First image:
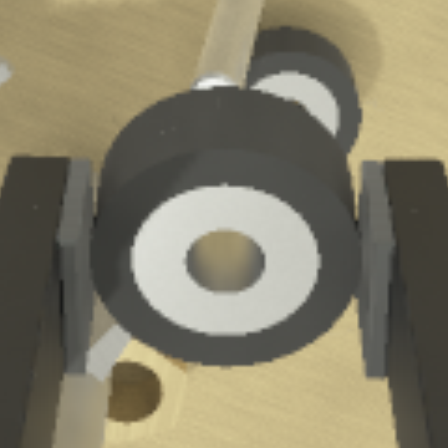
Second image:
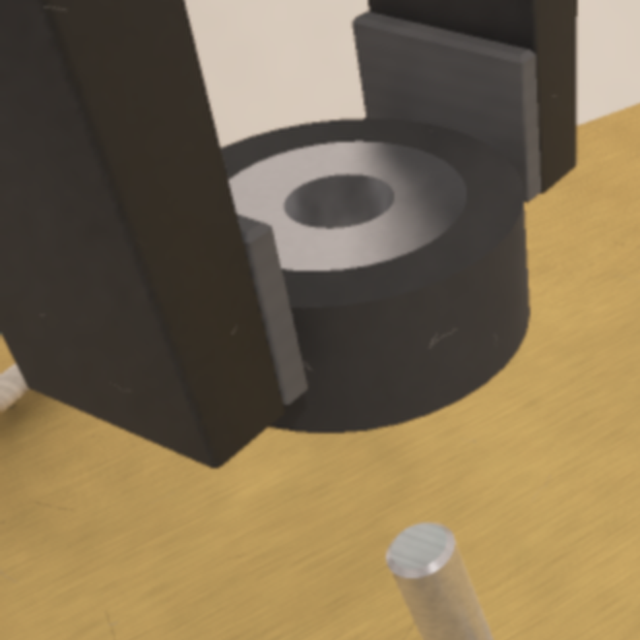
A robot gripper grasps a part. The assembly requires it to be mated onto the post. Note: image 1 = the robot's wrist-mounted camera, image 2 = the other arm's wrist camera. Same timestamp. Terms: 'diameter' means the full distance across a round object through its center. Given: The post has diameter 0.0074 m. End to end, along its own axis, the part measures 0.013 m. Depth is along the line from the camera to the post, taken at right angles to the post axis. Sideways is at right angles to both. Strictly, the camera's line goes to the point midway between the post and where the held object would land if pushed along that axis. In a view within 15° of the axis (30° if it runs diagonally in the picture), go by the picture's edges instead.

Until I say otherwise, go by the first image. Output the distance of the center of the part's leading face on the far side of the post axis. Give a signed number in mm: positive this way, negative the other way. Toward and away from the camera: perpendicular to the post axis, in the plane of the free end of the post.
-2.3
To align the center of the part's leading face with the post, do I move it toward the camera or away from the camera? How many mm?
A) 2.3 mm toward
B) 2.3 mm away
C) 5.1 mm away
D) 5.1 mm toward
B
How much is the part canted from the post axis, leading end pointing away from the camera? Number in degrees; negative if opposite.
-5
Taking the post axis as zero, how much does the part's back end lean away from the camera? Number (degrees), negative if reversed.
5
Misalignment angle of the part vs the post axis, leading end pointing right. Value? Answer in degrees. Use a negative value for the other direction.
-8
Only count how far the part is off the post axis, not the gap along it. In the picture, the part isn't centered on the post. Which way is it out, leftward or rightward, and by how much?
Rightward, 4.4 mm
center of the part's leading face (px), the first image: [225, 189]
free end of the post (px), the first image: [214, 97]
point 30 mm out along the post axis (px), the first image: [183, 210]
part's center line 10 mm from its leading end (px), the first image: [225, 242]
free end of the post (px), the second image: [418, 545]
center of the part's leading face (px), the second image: [361, 324]
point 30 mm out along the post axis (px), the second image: [328, 333]
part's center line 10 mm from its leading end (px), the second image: [345, 234]
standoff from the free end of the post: 26.8 mm
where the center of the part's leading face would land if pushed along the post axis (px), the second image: [434, 509]
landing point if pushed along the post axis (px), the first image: [247, 91]
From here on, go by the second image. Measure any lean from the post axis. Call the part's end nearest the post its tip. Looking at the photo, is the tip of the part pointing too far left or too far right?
It's pointing too far left.
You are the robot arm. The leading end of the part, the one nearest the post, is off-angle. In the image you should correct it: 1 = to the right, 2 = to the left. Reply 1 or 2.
1
